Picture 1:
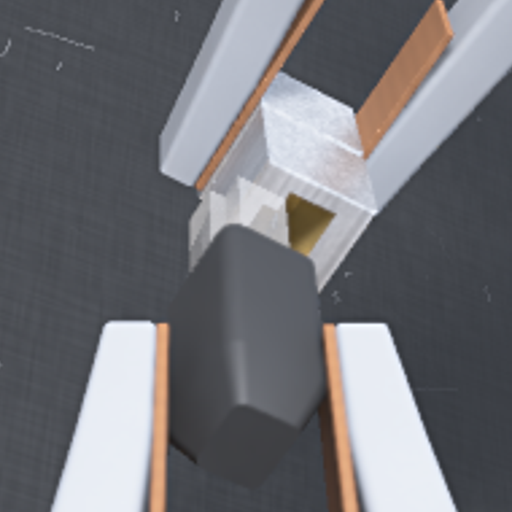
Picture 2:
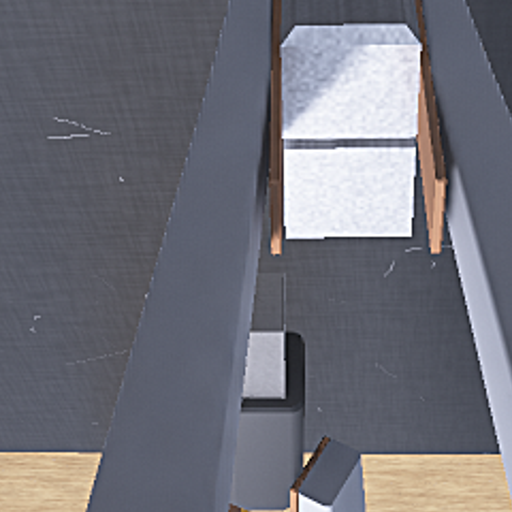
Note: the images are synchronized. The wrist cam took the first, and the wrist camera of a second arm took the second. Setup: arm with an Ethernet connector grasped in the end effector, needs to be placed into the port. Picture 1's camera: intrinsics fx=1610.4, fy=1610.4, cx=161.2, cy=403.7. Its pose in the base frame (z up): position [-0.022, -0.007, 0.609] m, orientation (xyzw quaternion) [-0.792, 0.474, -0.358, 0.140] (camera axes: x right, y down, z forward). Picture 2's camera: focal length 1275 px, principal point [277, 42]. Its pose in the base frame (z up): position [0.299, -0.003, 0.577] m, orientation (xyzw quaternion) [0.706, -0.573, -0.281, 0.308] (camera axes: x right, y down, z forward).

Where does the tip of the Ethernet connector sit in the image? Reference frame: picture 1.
[238, 222]

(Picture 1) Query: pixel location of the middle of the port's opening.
[289, 238]

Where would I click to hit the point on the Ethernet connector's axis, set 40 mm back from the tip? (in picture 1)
[246, 417]

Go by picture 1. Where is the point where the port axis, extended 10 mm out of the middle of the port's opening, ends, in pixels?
[295, 276]

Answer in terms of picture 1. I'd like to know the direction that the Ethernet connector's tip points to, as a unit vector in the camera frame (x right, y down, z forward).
[0.02, -0.60, 0.80]

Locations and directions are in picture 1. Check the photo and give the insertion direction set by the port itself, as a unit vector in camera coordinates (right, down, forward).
[-0.01, -0.58, 0.81]

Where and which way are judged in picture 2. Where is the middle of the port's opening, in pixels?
[346, 195]

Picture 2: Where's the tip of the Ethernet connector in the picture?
[261, 301]

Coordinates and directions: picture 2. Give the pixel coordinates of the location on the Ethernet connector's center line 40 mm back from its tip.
[265, 467]

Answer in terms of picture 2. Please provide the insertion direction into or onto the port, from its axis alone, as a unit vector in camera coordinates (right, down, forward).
[-0.02, -0.82, -0.57]

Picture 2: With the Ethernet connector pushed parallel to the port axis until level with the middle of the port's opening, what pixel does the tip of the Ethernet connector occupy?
[258, 224]

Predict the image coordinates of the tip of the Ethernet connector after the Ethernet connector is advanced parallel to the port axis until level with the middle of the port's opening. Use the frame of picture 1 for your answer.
[232, 166]

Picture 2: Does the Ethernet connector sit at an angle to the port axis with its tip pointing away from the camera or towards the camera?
towards

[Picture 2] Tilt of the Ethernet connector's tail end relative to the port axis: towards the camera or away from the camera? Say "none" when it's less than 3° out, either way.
none

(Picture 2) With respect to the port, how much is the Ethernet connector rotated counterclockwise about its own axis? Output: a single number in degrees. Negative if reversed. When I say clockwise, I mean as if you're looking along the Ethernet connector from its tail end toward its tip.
+0.3

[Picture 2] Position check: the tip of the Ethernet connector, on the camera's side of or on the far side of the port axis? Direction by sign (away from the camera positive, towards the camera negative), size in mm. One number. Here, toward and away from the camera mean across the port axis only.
-6

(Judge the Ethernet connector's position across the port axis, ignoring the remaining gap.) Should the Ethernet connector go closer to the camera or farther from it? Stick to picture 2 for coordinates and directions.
Farther

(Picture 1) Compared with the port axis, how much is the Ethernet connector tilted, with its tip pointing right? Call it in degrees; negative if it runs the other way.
+1.7
